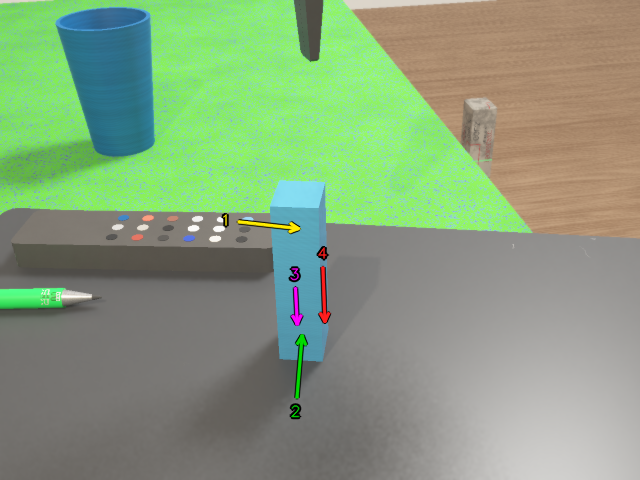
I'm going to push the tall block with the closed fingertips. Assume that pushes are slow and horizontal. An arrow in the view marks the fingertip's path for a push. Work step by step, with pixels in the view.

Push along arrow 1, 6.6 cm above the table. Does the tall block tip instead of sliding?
Center of mass: [301, 273]
Path: [239, 221] to [298, 228]
The push is 6.6 cm up, and the edge of the base is 1.3 cm past the center of mass.
Tipping takes table friction over about 0.2, and most tables have more.
Answer: Yes.
